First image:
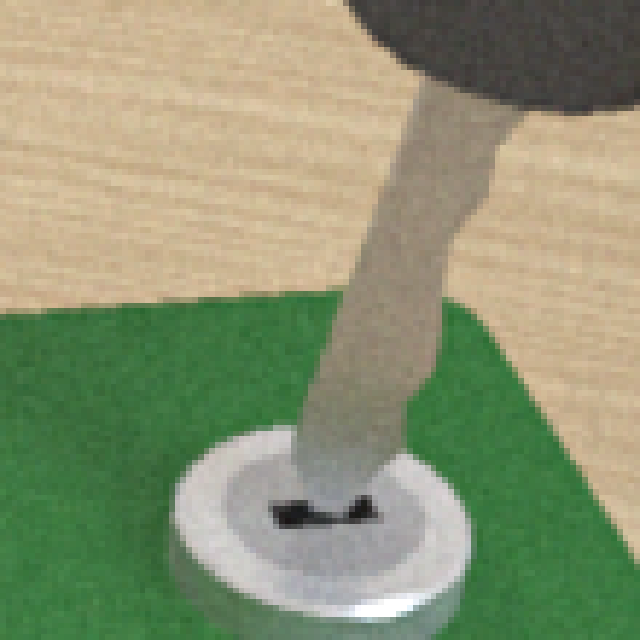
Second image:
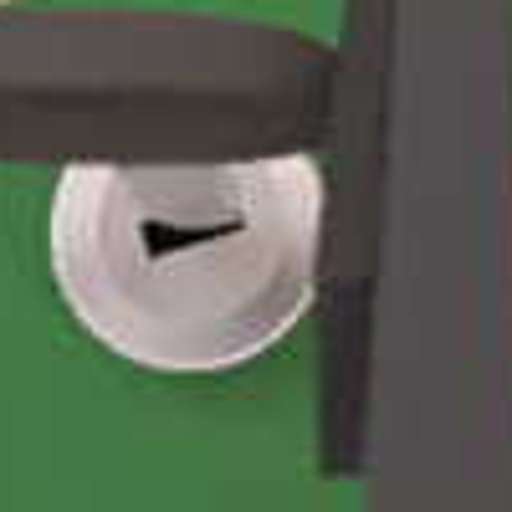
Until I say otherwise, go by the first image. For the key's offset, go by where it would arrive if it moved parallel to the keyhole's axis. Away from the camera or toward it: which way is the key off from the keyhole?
toward

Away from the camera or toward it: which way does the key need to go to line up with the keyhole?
away

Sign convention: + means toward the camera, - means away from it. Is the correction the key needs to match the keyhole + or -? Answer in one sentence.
The correction is -.

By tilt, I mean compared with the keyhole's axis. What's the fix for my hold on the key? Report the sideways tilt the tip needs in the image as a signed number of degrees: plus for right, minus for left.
10°

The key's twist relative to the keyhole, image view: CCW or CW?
CW

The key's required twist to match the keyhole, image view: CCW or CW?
CCW

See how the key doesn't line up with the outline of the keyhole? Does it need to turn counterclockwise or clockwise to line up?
counterclockwise
